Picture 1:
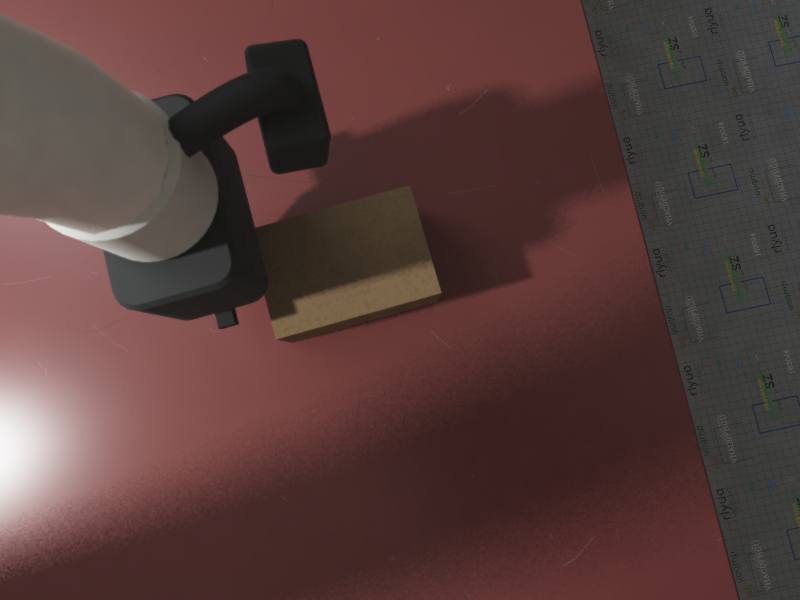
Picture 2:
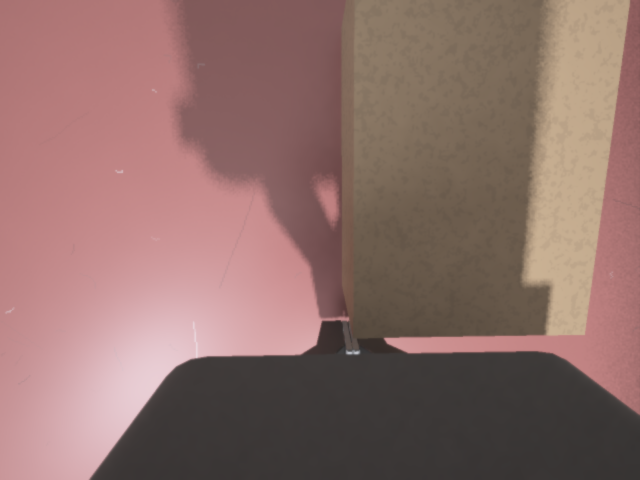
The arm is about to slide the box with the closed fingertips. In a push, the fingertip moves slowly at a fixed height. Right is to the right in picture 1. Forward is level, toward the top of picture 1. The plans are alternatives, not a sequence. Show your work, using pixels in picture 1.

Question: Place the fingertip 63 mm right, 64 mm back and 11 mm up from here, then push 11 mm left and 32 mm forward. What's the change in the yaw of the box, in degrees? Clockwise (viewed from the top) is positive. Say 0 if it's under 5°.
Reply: Center of mass: (347, 268)
Path: (337, 358) to (319, 303)
Looking along the push, its line passes 22 mm left of the center of mass.
Pushing on the left turns it clockwise.
Answer: 22

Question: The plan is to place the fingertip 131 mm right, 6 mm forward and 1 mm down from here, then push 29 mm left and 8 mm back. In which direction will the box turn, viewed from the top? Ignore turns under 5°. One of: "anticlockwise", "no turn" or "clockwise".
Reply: Center of mass: (347, 268)
Path: (451, 243) to (403, 257)
The line of the push goes through the center of mass.
That leaves almost no lever to turn it.
Answer: no turn

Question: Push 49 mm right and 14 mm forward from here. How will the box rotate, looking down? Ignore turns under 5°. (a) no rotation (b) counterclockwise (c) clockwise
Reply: Center of mass: (347, 268)
Path: (236, 252) to (317, 230)
Looking along the push, its line passes 30 mm left of the center of mass.
Pushing on the left turns it clockwise.
Answer: c

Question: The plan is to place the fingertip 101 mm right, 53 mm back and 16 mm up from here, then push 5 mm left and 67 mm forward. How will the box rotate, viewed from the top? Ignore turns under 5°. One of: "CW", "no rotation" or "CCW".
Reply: Center of mass: (347, 268)
Path: (402, 338) to (393, 223)
Looking along the push, its line passes 29 mm right of the center of mass.
Pushing on the right turns it counterclockwise.
Answer: CCW
